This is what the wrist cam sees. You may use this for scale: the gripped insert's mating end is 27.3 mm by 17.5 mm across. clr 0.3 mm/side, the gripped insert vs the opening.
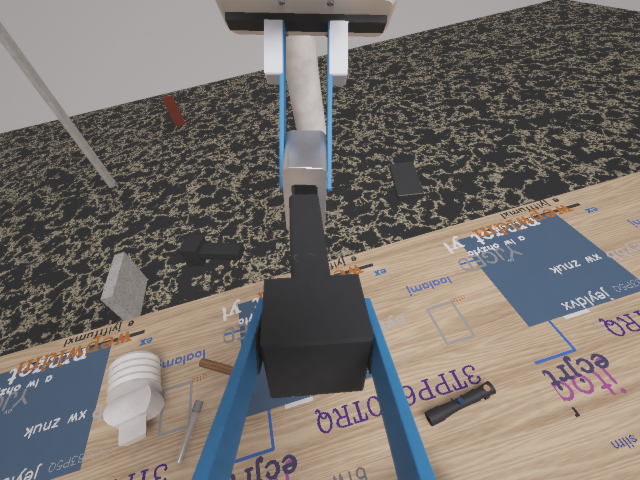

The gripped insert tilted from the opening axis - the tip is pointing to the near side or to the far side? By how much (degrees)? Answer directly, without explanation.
far side, 8°

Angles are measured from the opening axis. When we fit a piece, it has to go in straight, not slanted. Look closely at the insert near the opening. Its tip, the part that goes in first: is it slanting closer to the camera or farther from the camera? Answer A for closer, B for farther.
B

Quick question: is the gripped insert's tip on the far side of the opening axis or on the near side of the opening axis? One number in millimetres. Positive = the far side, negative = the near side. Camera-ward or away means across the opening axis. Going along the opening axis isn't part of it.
-17.4

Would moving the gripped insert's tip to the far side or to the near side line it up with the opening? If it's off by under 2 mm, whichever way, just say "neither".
far side

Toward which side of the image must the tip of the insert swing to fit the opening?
Right

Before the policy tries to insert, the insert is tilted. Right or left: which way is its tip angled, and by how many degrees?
Left, 4 degrees

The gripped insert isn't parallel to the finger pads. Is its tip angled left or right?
left

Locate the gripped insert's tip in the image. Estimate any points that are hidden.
[304, 212]

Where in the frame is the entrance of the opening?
[304, 200]

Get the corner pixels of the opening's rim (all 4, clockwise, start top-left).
[291, 185], [317, 185], [317, 214], [293, 214]

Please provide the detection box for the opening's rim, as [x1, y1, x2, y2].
[291, 185, 317, 214]

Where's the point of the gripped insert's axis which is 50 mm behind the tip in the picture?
[309, 270]

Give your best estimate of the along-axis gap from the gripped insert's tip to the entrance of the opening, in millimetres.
31.0 mm

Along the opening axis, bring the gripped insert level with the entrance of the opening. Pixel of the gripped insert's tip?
[305, 181]
